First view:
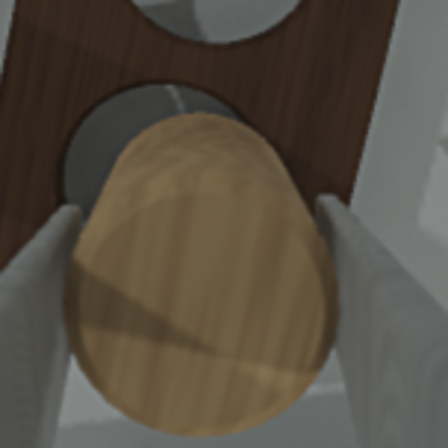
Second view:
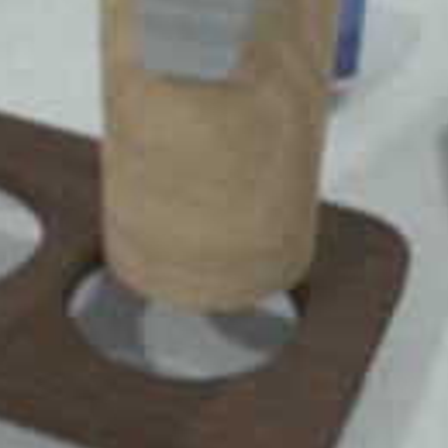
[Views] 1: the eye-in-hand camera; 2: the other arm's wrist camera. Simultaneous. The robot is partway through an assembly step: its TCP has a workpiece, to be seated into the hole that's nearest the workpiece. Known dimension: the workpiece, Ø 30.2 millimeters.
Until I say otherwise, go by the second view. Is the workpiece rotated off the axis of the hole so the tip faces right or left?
right
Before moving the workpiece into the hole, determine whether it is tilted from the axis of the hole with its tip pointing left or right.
right
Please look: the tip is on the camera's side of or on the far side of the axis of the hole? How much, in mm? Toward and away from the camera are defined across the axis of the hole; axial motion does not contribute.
far side, 5.7 mm
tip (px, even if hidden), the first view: [198, 203]
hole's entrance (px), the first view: [162, 187]
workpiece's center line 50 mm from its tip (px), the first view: [200, 275]
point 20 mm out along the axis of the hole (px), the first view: [159, 214]
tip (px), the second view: [208, 254]
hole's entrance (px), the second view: [185, 291]
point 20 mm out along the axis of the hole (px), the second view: [196, 175]
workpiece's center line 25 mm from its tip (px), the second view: [214, 102]
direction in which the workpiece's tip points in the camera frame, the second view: [0.00, 0.69, 0.72]
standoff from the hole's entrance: 2.7 mm
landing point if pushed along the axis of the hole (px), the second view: [206, 269]
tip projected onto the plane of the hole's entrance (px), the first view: [198, 199]
